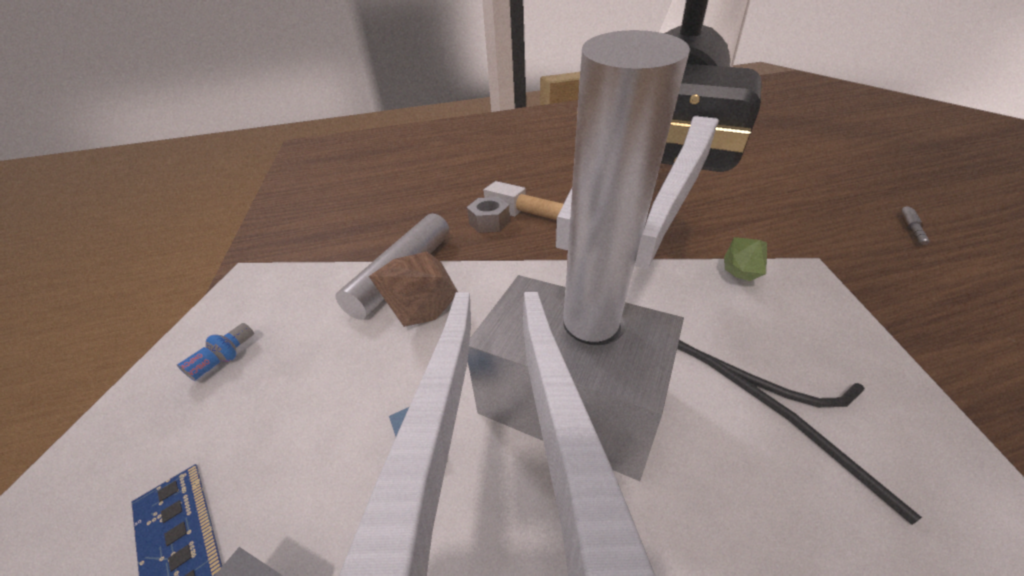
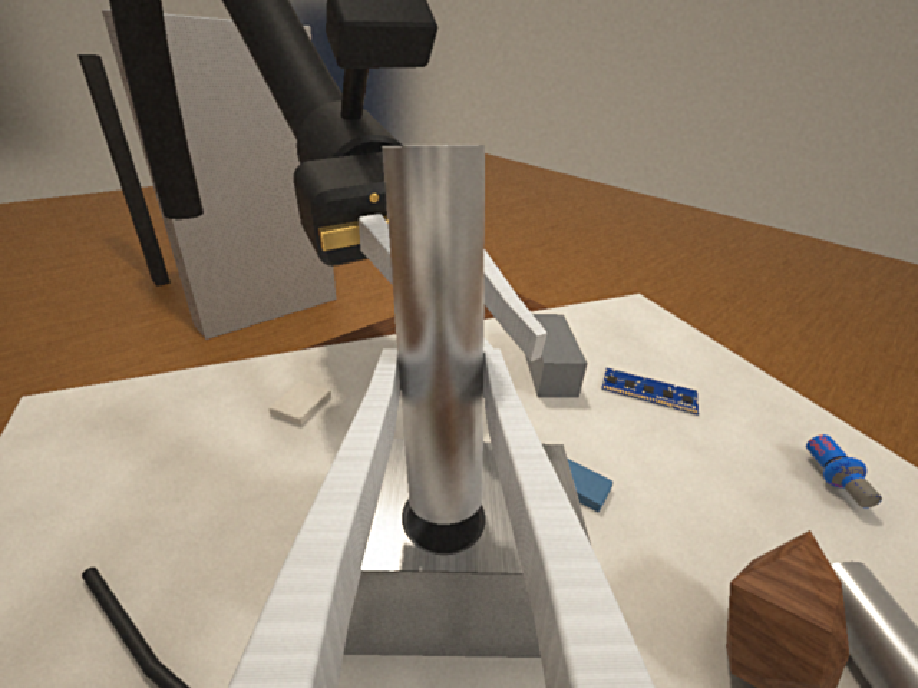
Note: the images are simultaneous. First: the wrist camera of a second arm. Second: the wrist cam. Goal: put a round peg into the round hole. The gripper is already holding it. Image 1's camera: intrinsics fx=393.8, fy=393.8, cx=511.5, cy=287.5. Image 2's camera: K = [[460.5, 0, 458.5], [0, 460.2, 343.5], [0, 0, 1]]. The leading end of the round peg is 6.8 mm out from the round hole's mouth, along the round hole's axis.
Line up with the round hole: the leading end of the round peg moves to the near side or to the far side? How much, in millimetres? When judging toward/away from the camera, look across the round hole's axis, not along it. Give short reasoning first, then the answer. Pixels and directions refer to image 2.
Image 2: tip at (445, 495), round hole at (443, 516)
Image 1: tip at (591, 318), round hole at (593, 322)
Let g be the gap along the axis, d the offset away from image 2's camera, and s the offset to the right in image 2
s ≈ 0.4 mm
In image 2 it looks 7.5 mm out along the axis: 0.6 g + 0.8 d = 7.5
In image 1 it looks 2.1 mm out along the axis: 0.72 g - 0.67 d + 0.18 s = 2.1
Solving: g = 6.8 mm, d = 4.3 mm
So: Near side, 4.3 mm
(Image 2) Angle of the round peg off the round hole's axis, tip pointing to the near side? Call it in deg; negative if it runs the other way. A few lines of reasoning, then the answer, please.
Tip at (445, 495)
50 mm back along its center line: (442, 383)
If it were straight, that would be at (452, 397)
The difference has a component of 14.2 px to the far side
At about 1.84 px/mm, that's 14.2 / 1.84 = 7.7 mm
Its top leans asin(7.7 / 50) = 9° that way, so its tip points to the near side
So: 9
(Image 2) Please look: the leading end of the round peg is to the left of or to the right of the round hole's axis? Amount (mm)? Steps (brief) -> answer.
Tip at (445, 495), round hole at (443, 516)
Gap along the axis ≈ 6.8 mm
Pushed straight in, it lands at (445, 507)
Its miss has a component of 0.9 px right
Scale that way ≈ 2.52 px/mm
Offset = 0.9 / 2.52 = 0.4 mm
So: Right, 0.4 mm
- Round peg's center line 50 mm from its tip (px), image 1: (602, 248)
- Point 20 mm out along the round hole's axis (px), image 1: (596, 294)
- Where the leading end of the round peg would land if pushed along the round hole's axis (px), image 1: (590, 327)
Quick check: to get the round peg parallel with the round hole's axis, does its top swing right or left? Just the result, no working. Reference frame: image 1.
Left
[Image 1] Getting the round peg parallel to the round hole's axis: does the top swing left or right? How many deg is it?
Left, 2°
